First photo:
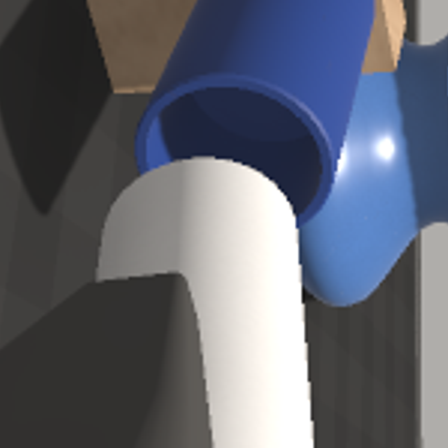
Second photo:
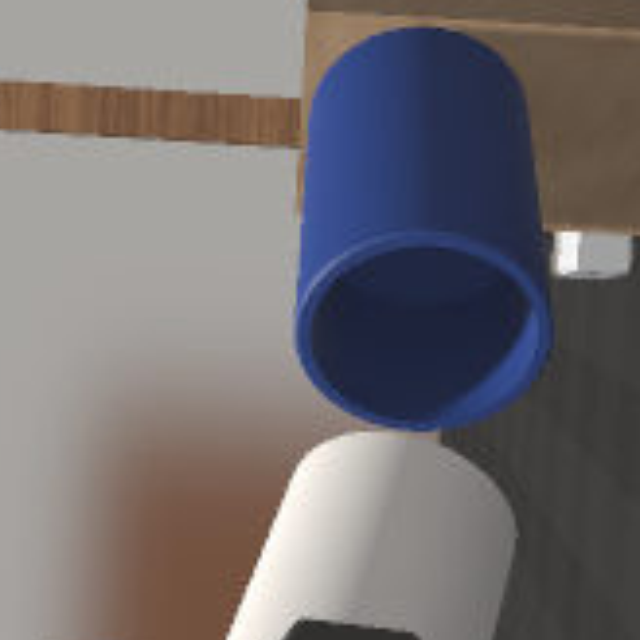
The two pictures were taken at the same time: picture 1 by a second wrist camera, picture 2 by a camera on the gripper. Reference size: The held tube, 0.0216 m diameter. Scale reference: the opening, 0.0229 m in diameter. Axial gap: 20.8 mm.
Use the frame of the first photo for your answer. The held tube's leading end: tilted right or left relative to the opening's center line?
Left
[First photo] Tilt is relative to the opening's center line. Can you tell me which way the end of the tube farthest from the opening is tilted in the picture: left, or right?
Right
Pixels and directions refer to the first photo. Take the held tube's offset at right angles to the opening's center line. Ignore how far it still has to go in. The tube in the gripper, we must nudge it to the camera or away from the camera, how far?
Away from the camera, 5 mm.
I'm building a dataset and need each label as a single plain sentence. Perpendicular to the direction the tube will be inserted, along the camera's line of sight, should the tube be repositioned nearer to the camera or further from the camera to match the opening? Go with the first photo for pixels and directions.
It should be repositioned further from the camera.
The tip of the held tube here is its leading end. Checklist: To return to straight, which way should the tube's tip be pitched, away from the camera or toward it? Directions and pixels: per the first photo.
The tip should be pitched 8° toward the camera.
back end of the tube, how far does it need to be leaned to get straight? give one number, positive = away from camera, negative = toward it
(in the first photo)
+8°
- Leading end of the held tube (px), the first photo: (200, 240)
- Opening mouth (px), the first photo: (233, 161)
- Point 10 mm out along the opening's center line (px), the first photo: (215, 212)
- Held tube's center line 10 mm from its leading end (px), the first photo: (198, 298)
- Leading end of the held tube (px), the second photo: (401, 518)
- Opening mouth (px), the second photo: (423, 338)
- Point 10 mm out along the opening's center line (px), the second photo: (425, 404)
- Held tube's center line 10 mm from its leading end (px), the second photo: (375, 598)
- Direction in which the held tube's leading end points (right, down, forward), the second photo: [0.29, -0.64, 0.71]
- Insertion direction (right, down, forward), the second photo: [0.06, -0.65, 0.76]
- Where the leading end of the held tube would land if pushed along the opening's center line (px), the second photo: (400, 372)
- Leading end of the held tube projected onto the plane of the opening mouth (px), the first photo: (240, 130)
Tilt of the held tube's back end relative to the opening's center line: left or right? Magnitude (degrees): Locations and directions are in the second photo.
Left, 14°
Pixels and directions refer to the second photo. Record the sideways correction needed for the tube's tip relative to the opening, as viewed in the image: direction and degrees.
Left, 14°
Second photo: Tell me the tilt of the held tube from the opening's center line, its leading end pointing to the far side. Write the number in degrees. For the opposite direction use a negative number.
0
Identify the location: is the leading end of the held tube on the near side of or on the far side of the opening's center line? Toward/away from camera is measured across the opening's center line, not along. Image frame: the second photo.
Far side
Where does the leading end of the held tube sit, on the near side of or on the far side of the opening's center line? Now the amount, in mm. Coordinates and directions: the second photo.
Far side, 4 mm
